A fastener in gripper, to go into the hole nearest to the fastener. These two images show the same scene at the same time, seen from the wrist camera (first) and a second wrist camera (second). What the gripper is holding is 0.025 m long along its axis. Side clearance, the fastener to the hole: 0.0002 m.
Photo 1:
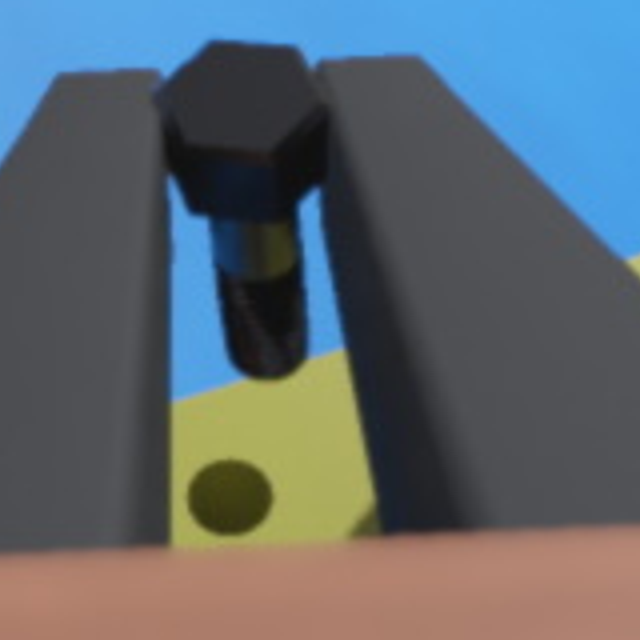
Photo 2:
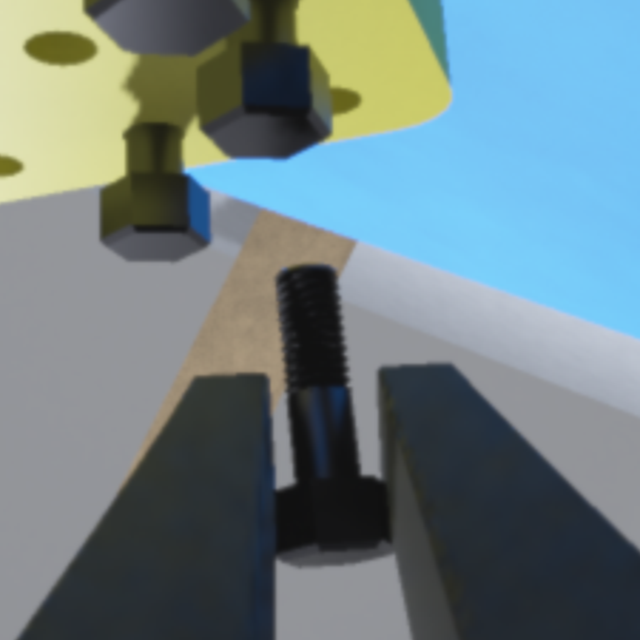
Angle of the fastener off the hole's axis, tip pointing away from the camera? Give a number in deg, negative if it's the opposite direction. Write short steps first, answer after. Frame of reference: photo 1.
If it were straight, the fastener would be seen about 36° from end-on
It's seen about 34° from end-on
Its rear end leans 36 - 34 = 2° nearer to the camera, so its tip points further from the camera
So: 2
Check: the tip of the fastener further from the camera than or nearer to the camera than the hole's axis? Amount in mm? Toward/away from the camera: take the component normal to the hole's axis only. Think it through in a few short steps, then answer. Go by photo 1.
Photo 1: tip at (267, 346), hole at (229, 497)
Photo 2: tip at (305, 273), hole at (328, 102)
Let g be the gap along the axis, d the offset away from photo 1's camera, and s the offset to the right in photo 1
s ≈ 3.1 mm
In photo 1 it looks 9.4 mm out along the axis: 0.53 g + 0.85 d - 0.02 s = 9.4
In photo 2 it looks 15.3 mm out along the axis: 0.9 g + 0.43 d - 0.02 s = 15.3
Solving: g = 16.7 mm, d = 0.7 mm
So: 0.7 mm further
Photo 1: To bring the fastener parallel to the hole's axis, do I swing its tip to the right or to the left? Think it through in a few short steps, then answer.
Tip at (267, 346)
20 mm back along its center line: (246, 154)
If it were straight, that would be at (262, 143)
The difference has a component of 15.8 px to the left
At about 16.68 px/mm, that's 15.8 / 16.68 = 0.9 mm
Its rear end leans asin(0.9 / 20) = 3° that way, so its tip points to the right
So: Left
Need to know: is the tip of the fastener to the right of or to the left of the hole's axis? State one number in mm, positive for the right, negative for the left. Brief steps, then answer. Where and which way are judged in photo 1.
Tip at (267, 346), hole at (229, 497)
Gap along the axis ≈ 16.7 mm
Pushed straight in, it lands at (271, 486)
Its miss has a component of 42.5 px to the right
Scale that way ≈ 13.74 px/mm
Offset = 42.5 / 13.74 = 3.1 mm
So: 3.1
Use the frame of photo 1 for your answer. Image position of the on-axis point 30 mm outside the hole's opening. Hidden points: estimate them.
(215, 228)
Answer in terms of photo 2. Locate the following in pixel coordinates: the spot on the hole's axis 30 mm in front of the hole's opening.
(349, 414)
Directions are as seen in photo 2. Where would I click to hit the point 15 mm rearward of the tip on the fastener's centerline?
(323, 435)
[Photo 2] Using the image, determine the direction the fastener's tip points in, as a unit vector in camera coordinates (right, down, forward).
[-0.09, -0.92, 0.37]
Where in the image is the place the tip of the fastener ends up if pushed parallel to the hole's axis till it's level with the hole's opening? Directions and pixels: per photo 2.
(296, 107)
